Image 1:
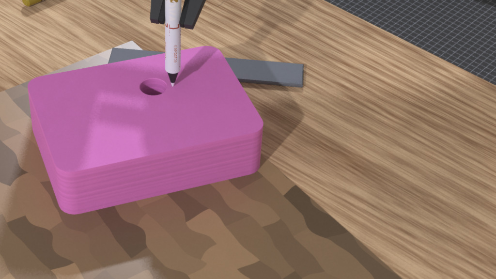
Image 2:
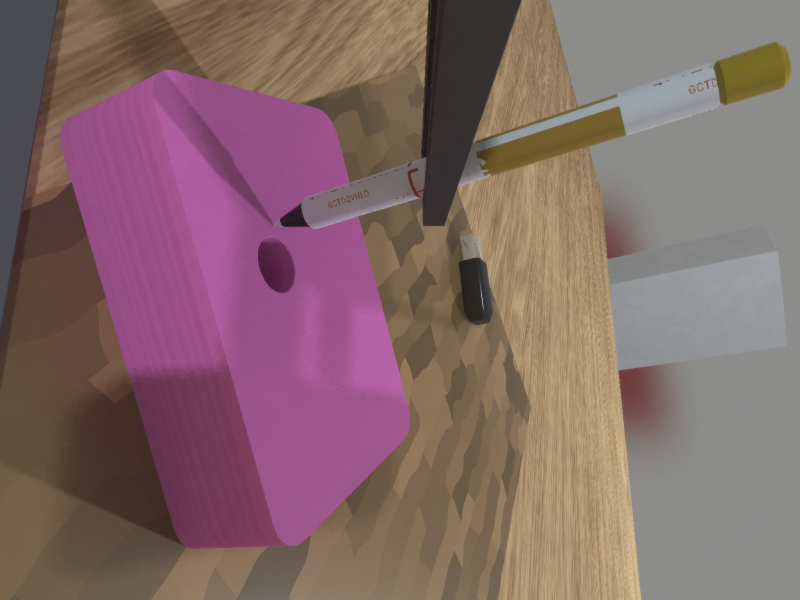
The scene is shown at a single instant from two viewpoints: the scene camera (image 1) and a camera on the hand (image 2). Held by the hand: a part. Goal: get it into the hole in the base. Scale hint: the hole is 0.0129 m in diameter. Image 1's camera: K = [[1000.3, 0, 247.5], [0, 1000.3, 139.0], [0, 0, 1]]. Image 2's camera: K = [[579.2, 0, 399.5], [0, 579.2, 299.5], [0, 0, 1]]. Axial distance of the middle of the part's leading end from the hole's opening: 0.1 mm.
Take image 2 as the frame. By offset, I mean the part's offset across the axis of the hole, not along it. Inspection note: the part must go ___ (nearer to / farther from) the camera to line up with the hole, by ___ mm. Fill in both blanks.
Nearer to, 3 mm
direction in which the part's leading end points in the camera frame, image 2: [-0.89, 0.20, 0.41]
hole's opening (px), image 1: x=153, y=86
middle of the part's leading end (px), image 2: x=273, y=225
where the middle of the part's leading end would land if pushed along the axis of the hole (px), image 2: x=273, y=225
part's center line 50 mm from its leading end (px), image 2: x=482, y=158
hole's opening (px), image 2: x=277, y=264
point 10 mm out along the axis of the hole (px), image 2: x=314, y=254
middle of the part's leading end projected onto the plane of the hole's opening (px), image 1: x=172, y=86
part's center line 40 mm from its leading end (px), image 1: x=173, y=16
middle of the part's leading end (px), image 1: x=172, y=86
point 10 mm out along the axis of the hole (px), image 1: x=153, y=70
